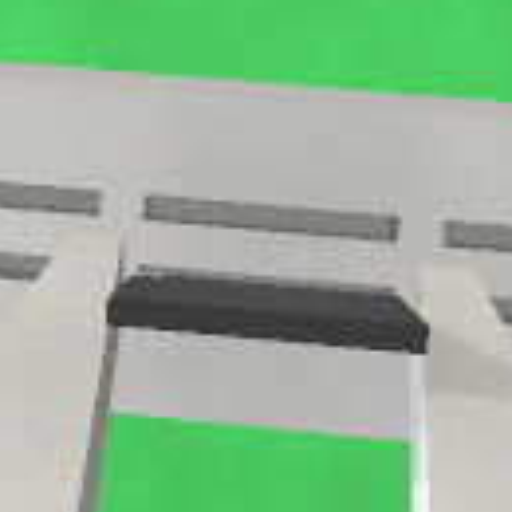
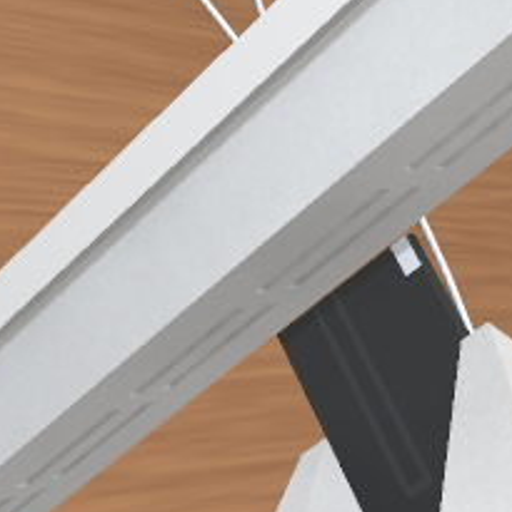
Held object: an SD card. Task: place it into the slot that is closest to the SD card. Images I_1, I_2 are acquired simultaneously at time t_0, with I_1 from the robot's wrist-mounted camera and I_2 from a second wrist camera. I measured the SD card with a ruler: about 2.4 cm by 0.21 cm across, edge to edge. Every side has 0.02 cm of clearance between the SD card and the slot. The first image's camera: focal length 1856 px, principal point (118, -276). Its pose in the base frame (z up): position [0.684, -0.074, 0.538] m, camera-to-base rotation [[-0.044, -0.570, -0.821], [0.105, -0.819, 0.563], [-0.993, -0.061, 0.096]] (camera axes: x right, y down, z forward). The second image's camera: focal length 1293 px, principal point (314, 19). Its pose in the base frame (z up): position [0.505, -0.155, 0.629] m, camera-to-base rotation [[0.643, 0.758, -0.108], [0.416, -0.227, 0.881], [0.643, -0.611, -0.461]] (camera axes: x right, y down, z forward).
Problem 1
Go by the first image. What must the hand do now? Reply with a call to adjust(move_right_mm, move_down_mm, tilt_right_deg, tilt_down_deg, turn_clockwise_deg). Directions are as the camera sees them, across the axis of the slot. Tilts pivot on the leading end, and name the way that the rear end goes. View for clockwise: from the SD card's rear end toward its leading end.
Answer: adjust(0.0, -0.1, 0, 0, 0)
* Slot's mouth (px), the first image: (265, 289)
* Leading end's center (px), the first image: (265, 295)
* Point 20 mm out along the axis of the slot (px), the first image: (265, 306)
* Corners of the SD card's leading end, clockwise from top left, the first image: (135, 272), (398, 295), (397, 319), (134, 295)
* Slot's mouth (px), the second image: (321, 242)
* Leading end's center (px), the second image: (343, 285)
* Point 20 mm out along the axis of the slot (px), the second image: (396, 386)
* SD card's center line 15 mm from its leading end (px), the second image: (400, 395)
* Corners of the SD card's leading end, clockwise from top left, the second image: (276, 334), (404, 233), (414, 232), (286, 332)
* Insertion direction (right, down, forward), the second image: [-0.44, -0.79, 0.43]
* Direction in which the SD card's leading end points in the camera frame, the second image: [-0.44, -0.79, 0.42]
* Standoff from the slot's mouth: 6.2 mm
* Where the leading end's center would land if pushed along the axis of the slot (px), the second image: (320, 242)
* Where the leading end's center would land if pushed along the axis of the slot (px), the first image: (265, 290)

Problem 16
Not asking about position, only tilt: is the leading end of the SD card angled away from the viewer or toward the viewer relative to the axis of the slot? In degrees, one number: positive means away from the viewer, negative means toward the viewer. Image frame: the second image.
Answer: -0.4
